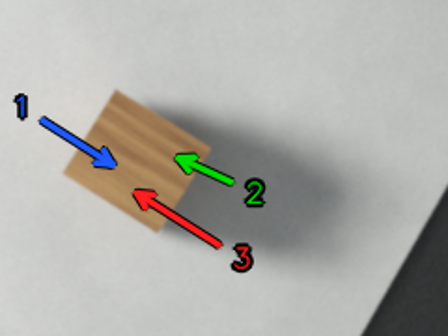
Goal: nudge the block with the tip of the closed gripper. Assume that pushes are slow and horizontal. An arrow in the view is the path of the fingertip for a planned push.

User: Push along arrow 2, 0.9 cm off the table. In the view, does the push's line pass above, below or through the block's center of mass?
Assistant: Above it

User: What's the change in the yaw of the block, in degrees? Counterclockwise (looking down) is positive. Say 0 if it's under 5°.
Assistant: 22
